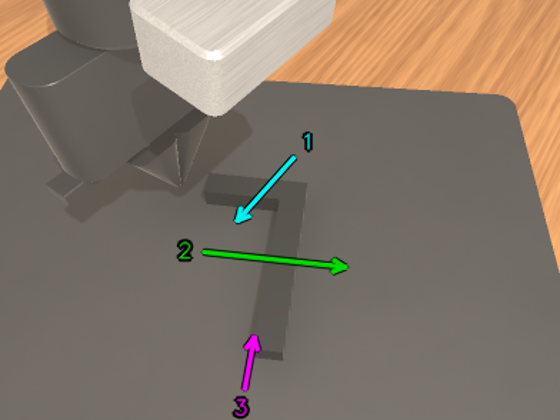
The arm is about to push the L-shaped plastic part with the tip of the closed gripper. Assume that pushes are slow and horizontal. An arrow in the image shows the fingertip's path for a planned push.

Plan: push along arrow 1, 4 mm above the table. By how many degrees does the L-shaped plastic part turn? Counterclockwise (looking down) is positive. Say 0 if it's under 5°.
21
